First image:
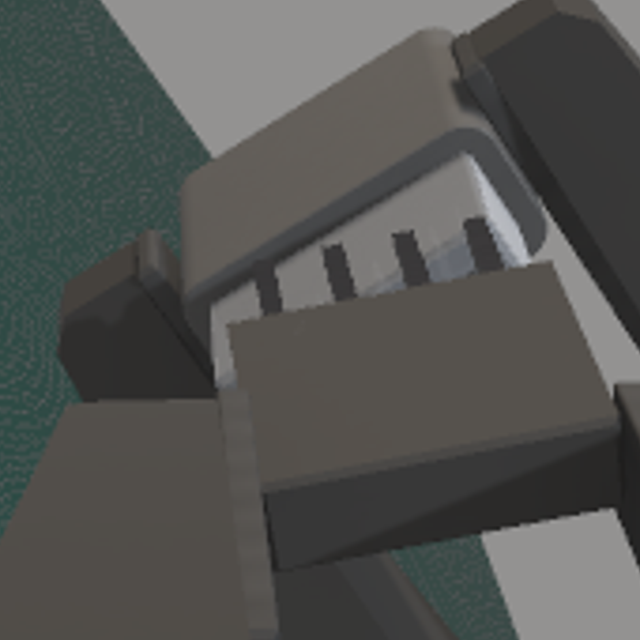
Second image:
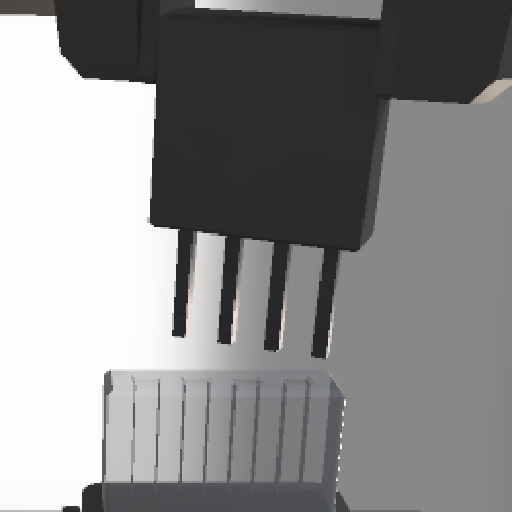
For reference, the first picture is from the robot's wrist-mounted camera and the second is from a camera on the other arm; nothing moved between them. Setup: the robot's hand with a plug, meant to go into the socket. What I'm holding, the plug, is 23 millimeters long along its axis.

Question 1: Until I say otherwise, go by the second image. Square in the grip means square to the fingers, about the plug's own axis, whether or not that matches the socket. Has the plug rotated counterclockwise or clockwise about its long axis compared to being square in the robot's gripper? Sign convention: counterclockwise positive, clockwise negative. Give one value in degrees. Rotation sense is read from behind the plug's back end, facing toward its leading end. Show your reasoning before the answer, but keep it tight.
Across its leading end, its midline runs from (174, 333) to (327, 357)
Square in the fingers, that would run from (179, 330) to (322, 361)
So it's rolled about 10° counterclockwise
Answer: +10
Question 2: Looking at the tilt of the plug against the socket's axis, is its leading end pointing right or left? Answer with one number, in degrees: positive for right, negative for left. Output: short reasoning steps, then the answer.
Leading end at (249, 345)
20 mm back along its center line: (275, 59)
If it were straight, that would be at (267, 56)
The difference has a component of 8.0 px right
At about 15.12 px/mm, that's 8.0 / 15.12 = 0.5 mm
Its back end leans asin(0.5 / 20) = 1° that way, so its leading end points left
Answer: -1
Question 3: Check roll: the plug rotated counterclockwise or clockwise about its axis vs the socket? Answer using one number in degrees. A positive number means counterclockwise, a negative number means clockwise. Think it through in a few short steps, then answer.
Across its leading end, its midline runs from (174, 333) to (327, 357)
Matched to the socket, that would run from (170, 344) to (327, 346)
So it's rolled about 23° clockwise
Answer: -23
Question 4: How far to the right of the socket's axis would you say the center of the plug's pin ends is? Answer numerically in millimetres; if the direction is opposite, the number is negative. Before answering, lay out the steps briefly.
Leading end at (249, 345), socket at (222, 379)
Gap along the axis ≈ 1.0 mm
Pushed straight in, it lands at (248, 358)
Its miss has a component of 25.1 px right
Scale that way ≈ 14.03 px/mm
Offset = 25.1 / 14.03 = 1.8 mm
Answer: +1.8
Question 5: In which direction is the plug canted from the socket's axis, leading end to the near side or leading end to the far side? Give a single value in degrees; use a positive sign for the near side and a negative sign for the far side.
-5
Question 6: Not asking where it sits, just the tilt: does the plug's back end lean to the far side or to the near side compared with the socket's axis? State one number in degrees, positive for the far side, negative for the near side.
-5
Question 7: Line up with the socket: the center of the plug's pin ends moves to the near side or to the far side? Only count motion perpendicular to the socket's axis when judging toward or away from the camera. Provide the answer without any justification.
near side
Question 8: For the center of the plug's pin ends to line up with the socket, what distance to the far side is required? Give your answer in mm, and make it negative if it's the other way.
-5.6
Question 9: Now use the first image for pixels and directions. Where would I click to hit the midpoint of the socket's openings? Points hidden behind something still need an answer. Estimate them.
(378, 346)
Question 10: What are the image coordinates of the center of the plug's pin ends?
(368, 247)
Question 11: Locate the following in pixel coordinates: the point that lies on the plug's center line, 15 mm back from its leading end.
(416, 404)
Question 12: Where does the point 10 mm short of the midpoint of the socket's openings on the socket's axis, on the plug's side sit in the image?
(396, 439)
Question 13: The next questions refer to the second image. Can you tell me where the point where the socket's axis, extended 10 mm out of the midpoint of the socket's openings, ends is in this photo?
(229, 235)
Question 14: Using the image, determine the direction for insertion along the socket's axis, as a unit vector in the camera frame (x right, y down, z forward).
[0.00, 0.92, 0.40]
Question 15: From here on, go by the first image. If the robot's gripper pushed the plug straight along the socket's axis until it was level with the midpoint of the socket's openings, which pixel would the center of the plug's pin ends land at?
(367, 239)
